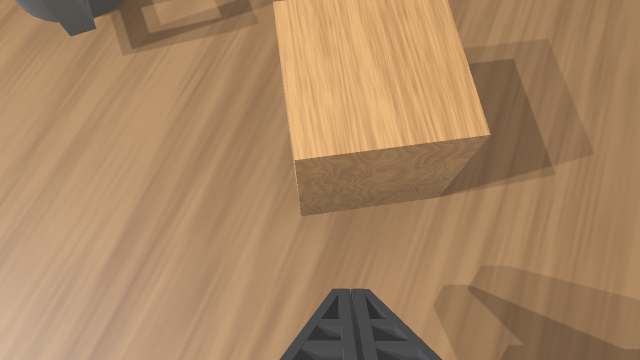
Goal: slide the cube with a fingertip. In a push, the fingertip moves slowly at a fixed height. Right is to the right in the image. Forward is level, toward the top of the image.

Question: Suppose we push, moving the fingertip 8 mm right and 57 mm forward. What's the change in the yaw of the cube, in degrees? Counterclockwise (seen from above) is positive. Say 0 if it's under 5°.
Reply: 0

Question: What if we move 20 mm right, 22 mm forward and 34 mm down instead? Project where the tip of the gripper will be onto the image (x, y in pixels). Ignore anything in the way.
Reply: (394, 251)

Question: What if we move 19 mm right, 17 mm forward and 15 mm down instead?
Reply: (402, 253)

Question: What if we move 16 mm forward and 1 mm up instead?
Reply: (348, 246)

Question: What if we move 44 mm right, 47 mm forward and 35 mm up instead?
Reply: (526, 100)

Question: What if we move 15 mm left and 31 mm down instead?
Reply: (301, 310)

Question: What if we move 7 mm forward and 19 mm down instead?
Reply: (345, 286)

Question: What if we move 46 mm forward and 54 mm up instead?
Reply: (363, 54)
